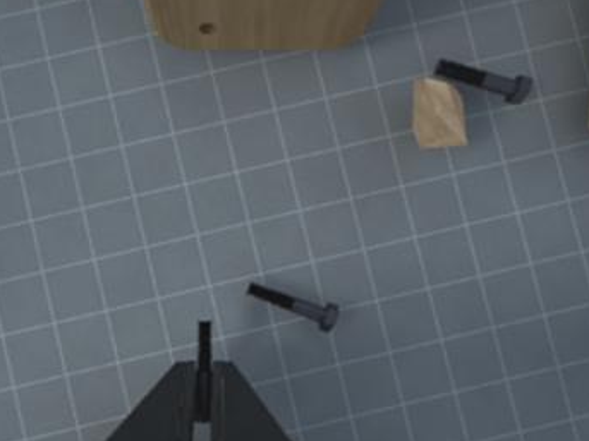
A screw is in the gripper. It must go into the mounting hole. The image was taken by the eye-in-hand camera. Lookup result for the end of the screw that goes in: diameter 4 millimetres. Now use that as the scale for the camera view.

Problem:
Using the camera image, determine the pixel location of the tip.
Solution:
(204, 321)
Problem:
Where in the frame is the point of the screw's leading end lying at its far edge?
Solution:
(204, 321)
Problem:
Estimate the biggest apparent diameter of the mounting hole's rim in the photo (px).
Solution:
19
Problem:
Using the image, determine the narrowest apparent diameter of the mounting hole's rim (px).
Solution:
12
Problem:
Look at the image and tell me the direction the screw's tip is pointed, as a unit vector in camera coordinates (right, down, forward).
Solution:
[0.00, -1.00, 0.04]
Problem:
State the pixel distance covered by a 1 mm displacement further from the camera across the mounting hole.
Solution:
2.8
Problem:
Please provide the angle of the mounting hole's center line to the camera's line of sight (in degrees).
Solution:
57
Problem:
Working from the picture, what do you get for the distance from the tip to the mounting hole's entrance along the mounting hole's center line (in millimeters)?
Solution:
67.1
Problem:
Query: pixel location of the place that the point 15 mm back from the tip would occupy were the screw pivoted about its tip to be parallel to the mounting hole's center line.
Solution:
(204, 388)
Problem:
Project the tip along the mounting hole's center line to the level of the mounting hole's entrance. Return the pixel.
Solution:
(205, 29)
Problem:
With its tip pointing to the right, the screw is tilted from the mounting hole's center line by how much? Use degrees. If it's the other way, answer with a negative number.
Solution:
0
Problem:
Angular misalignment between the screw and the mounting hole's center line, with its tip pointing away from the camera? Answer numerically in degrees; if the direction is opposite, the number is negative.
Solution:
0
